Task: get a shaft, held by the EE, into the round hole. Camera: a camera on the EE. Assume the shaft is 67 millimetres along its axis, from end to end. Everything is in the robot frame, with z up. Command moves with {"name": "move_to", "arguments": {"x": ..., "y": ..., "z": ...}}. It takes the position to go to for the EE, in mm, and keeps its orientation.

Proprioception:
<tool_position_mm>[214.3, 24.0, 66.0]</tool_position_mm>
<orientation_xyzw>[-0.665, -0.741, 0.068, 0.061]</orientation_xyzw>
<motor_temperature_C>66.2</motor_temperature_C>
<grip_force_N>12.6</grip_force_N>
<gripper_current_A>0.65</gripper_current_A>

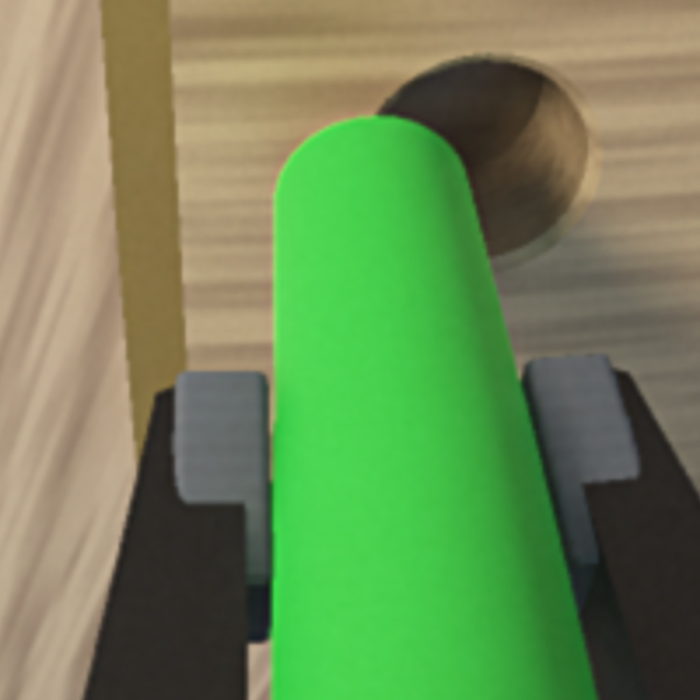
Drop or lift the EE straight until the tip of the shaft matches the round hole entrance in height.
{"name": "move_to", "arguments": {"x": 214.3, "y": 24.0, "z": 60.3}}

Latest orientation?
[-0.665, -0.741, 0.068, 0.061]
